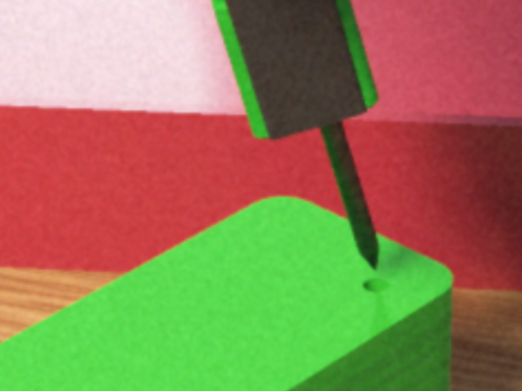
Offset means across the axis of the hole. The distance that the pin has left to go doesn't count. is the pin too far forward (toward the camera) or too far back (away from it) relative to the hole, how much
too far back, 2 mm
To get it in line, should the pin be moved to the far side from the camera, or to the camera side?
To the camera side, 2 mm.
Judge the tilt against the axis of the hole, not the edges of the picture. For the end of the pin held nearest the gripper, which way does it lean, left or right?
left
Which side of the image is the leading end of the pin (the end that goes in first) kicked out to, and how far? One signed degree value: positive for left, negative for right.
-12°
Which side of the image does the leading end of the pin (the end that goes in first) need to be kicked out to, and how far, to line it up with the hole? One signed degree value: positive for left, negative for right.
12°
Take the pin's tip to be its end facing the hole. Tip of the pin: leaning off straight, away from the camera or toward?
Away
